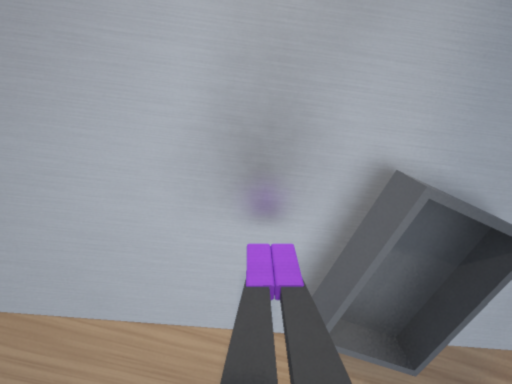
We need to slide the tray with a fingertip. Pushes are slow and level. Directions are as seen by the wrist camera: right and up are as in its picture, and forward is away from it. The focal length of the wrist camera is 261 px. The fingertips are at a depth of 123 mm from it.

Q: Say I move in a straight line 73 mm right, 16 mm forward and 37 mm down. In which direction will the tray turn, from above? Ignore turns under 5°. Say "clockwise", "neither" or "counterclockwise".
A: counterclockwise
